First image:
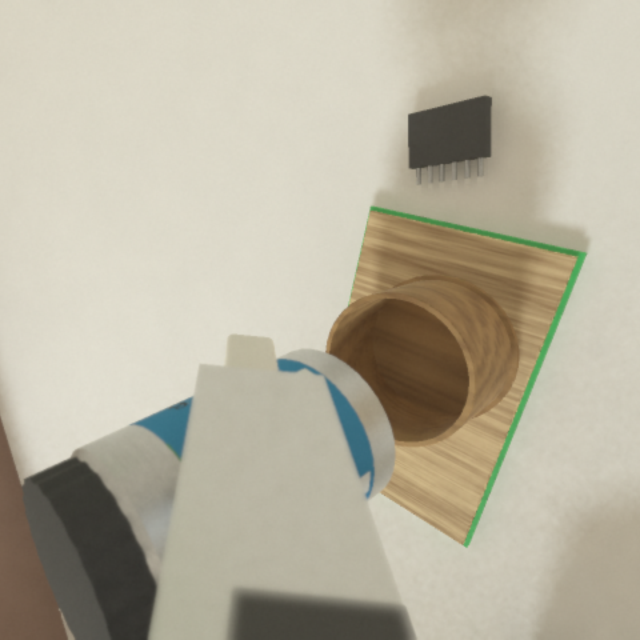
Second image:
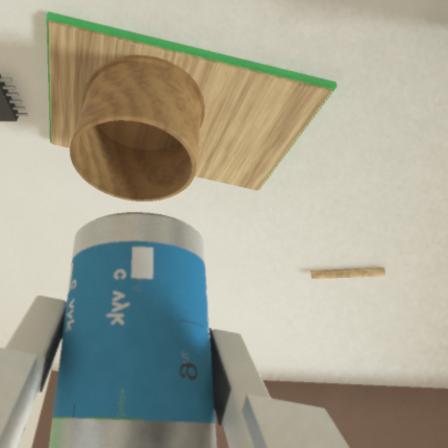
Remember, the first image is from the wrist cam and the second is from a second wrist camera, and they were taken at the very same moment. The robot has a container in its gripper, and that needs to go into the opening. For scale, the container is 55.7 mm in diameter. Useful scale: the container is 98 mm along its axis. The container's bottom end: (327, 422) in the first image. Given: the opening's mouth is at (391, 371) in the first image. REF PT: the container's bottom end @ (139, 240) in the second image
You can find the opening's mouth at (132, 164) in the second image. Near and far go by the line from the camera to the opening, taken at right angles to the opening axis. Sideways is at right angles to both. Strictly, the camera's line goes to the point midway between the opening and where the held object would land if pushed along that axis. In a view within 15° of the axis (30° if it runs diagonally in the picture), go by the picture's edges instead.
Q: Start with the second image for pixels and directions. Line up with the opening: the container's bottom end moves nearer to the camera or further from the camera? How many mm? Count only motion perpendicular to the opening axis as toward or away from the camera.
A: 1.3 mm nearer
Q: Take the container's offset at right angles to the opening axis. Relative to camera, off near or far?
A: Far
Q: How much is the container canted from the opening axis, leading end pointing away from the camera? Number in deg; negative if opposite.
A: -4
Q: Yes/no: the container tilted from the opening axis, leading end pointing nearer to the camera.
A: Yes
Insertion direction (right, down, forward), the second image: [0.15, -0.81, 0.57]
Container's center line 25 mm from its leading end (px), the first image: (277, 452)
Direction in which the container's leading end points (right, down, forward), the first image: [0.78, -0.28, 0.57]
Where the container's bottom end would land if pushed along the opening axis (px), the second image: (150, 169)
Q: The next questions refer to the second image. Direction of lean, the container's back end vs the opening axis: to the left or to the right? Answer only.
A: Right
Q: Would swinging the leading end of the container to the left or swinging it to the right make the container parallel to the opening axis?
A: Right
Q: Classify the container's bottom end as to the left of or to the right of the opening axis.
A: Right
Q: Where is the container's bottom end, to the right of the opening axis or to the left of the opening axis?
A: Right
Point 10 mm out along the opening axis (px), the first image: (379, 377)
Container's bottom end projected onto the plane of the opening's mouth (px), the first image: (384, 390)
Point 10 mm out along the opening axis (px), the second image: (129, 180)
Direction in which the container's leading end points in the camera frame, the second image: [0.03, -0.86, 0.50]
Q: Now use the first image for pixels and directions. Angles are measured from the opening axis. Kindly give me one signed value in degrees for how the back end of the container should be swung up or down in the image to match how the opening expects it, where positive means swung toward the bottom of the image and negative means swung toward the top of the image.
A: -2°
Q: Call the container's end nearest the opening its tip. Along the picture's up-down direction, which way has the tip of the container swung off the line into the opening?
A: Upward
